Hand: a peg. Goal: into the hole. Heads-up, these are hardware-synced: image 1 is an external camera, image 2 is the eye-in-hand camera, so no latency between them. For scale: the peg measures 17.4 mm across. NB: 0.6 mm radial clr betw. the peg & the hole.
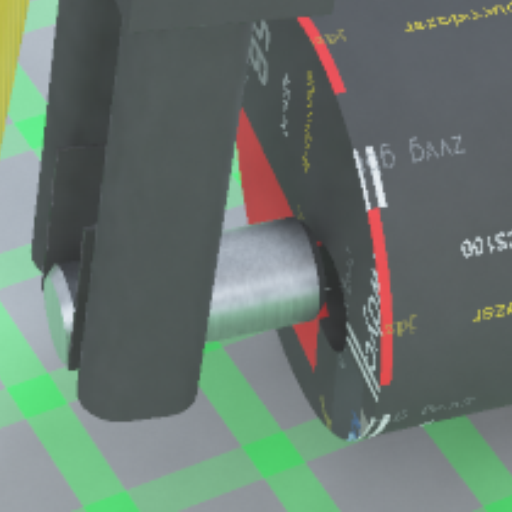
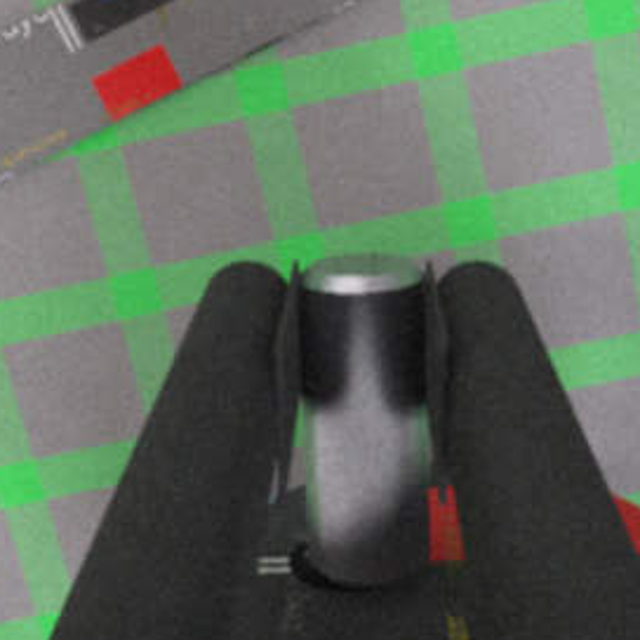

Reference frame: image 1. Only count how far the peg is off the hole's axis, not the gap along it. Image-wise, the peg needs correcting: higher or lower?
Lower
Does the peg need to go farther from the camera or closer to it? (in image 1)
Farther from the camera, by 1.6 mm.
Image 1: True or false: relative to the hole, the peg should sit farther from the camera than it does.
True
